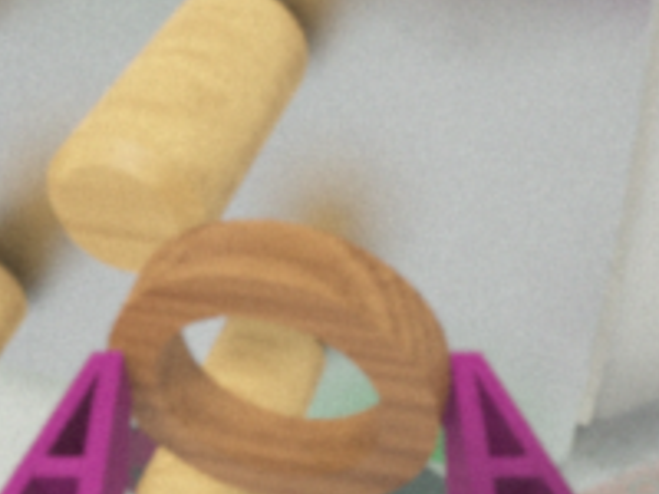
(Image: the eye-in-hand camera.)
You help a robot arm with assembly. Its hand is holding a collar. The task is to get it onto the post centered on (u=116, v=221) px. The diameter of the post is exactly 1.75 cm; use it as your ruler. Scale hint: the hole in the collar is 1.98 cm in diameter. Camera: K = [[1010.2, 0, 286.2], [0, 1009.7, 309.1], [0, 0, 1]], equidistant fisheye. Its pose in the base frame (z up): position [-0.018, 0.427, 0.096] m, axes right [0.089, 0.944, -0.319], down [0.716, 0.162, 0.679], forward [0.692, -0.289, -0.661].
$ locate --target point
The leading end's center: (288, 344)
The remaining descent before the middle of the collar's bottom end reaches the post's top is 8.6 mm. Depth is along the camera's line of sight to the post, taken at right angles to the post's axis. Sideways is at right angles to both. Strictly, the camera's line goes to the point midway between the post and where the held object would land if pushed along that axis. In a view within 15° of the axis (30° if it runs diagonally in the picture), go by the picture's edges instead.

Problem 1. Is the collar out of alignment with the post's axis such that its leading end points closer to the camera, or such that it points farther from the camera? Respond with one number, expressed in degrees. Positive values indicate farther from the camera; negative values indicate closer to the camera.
1

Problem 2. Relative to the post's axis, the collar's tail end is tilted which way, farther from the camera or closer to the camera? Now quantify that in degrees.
closer, 1°

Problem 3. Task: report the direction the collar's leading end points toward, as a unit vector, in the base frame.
[-0.01, -0.06, -1.00]

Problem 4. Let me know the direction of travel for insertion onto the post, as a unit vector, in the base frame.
[0.00, 0.00, -1.00]

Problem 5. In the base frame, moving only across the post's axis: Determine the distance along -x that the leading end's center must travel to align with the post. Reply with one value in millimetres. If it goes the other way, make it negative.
4

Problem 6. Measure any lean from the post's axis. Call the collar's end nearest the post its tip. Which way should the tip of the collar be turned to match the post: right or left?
Right

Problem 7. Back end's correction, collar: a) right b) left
b

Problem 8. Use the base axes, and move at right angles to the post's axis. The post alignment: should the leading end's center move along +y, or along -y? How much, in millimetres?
-y, 20 mm
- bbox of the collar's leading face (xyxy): [134, 216, 451, 447]
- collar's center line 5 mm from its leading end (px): (273, 387)
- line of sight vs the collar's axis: 49°
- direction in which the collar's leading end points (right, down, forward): [0.26, -0.69, 0.67]
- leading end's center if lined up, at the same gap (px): (76, 279)
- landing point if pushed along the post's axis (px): (318, 279)
